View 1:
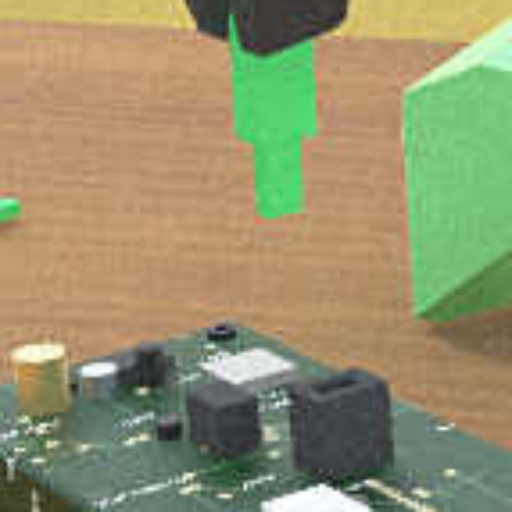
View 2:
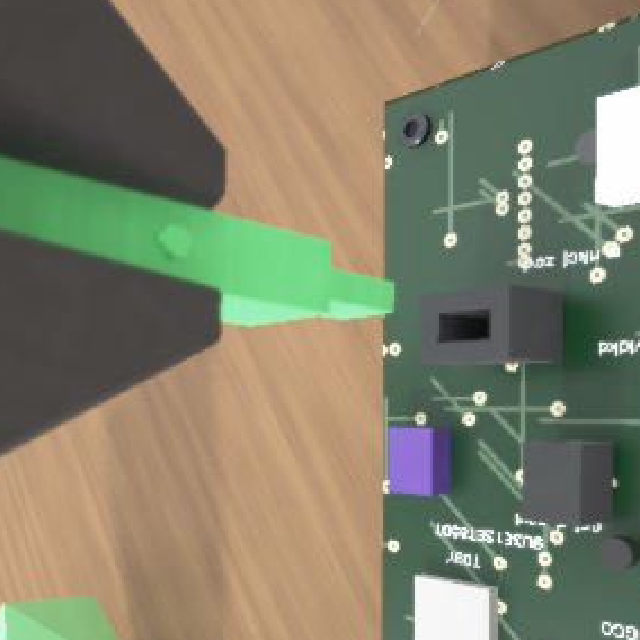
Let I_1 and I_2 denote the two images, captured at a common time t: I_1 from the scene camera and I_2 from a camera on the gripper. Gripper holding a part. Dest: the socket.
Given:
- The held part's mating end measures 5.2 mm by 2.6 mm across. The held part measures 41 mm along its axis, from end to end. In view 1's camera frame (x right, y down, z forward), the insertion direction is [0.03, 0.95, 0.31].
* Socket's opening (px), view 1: [337, 384]
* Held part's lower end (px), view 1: [279, 212]
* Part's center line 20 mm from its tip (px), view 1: [271, 58]
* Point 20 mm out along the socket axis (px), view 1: [325, 236]
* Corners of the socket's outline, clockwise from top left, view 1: [310, 386], [350, 375], [364, 381], [324, 393]
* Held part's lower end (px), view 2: [368, 301]
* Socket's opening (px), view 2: [462, 325]
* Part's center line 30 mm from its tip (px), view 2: [82, 243]
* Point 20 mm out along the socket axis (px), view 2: [343, 315]
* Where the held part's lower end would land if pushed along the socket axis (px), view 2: [520, 317]
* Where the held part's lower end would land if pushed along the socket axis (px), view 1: [295, 397]
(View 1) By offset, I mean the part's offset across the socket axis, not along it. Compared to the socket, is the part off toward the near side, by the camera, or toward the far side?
Toward the near side, 3.5 mm.
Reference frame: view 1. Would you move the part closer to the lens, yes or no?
No
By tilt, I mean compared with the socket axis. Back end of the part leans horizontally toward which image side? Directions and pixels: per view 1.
Right
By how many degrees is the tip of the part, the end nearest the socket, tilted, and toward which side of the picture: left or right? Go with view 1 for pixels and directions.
2° to the left
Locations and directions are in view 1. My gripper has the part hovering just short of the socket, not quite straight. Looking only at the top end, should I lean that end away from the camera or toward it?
Away from the camera.
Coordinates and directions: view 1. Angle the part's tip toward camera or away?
toward
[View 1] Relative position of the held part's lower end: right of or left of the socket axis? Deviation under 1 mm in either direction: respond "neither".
Left
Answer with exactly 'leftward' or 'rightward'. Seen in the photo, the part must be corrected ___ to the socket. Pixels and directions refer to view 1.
rightward
